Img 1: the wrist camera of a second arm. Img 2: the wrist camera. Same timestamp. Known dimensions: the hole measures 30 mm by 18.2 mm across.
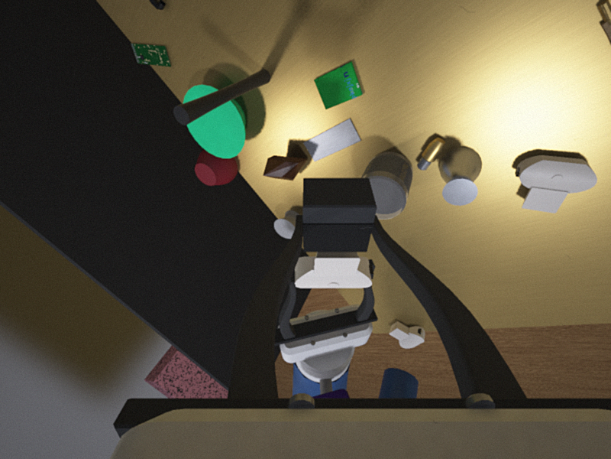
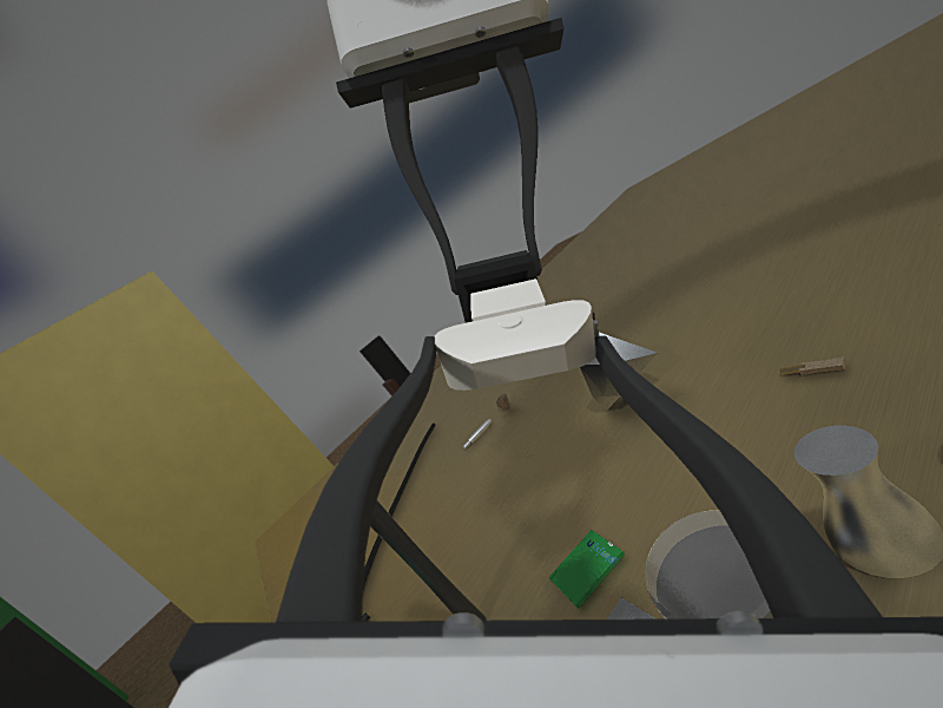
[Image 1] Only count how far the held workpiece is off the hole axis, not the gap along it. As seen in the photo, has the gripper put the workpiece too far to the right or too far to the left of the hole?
It has put it too far to the right.
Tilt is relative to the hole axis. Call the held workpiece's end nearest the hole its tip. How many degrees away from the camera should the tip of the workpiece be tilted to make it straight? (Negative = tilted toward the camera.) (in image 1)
9°
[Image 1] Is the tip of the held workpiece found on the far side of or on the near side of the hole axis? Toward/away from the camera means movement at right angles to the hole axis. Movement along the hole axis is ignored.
Far side
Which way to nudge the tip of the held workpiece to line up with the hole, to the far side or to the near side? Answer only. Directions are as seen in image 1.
Near side
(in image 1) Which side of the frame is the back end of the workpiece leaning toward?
Left
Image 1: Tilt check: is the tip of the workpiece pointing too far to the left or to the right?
right
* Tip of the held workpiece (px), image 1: x=336, y=247
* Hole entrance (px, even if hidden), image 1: x=333, y=236
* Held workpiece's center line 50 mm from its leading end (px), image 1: x=331, y=280
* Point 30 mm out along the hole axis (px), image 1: x=330, y=266
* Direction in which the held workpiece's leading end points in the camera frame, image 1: [0.00, -0.59, -0.81]
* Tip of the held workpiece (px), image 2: x=506, y=303
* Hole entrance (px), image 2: x=499, y=296
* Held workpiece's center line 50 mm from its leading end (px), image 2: x=519, y=364
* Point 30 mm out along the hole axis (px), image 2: x=502, y=315
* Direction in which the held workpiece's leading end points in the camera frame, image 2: [-0.02, -0.50, 0.87]
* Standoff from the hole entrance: 10.8 mm
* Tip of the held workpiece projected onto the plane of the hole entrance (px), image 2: x=505, y=297
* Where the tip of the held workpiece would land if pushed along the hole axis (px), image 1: x=337, y=235
